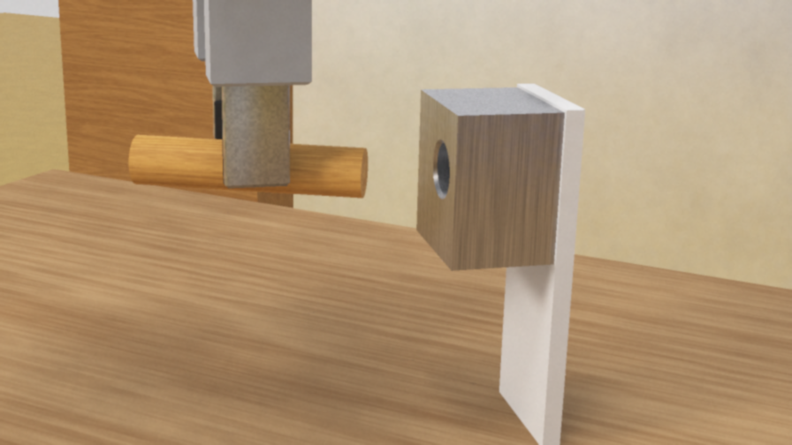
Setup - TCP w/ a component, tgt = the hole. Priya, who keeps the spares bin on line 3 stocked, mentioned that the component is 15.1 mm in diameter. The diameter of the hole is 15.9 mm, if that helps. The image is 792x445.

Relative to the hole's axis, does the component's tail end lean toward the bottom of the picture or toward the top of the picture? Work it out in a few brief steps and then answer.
Leading end at [364, 173]
50 mm back along its center line: [200, 163]
If it were straight, that would be at [193, 180]
The difference has a component of 16.8 px toward the top of the picture
At about 3.4 px/mm, that's 16.8 / 3.4 = 4.9 mm
Its tail end leans asin(4.9 / 50) = 6° that way, so its leading end points toward the bottom of the picture
So: up
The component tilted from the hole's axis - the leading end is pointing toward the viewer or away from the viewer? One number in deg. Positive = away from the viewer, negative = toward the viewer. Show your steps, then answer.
If it were straight, the component would be seen about 78° from end-on
It's seen about 98° from end-on
Its tail end leans 98 - 78 = 20° away from the viewer, so its leading end points toward the viewer
So: -20
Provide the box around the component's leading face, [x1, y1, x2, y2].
[360, 147, 368, 198]
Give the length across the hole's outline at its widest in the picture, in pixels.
52
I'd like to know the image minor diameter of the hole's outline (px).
15
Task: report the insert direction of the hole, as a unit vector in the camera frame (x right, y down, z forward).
[0.97, -0.05, 0.24]
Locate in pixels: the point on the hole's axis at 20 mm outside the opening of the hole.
[376, 171]
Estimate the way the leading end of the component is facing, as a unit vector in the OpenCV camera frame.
[0.99, 0.06, -0.11]
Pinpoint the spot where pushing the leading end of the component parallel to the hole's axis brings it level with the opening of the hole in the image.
[441, 169]
